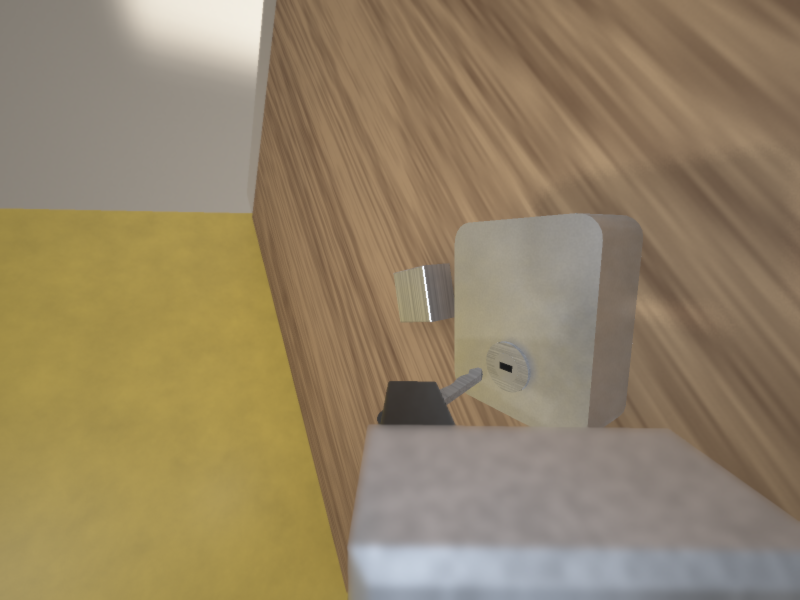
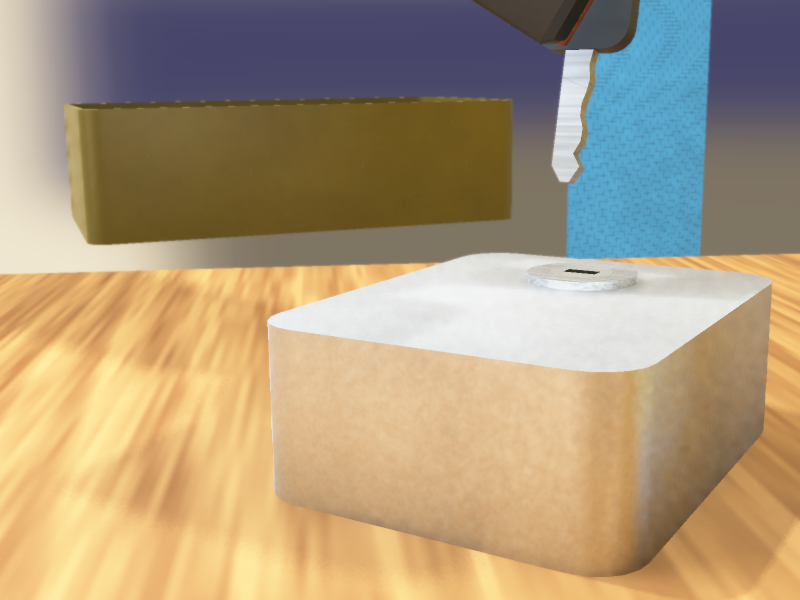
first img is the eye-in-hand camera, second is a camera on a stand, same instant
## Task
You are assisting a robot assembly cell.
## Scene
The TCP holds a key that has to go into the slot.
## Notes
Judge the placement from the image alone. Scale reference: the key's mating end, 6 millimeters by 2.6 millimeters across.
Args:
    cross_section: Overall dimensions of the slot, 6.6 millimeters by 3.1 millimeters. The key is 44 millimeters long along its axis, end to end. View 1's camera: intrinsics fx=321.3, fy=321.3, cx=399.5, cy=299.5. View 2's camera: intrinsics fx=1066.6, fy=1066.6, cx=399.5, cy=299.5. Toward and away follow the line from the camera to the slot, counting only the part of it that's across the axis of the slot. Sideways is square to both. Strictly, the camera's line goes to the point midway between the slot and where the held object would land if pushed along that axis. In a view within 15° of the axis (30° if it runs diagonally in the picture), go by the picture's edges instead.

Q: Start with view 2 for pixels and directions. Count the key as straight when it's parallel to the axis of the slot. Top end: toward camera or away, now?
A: away
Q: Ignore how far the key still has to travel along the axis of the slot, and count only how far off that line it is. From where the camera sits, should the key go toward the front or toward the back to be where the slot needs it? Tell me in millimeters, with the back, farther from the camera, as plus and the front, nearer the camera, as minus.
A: +2 mm
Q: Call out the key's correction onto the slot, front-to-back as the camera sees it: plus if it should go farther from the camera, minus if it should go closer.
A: +2 mm
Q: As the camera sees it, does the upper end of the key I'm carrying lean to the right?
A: Yes
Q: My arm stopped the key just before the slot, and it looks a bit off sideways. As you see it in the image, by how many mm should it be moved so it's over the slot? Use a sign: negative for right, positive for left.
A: -3 mm
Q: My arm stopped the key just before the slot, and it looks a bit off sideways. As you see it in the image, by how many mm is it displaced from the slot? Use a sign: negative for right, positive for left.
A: +3 mm
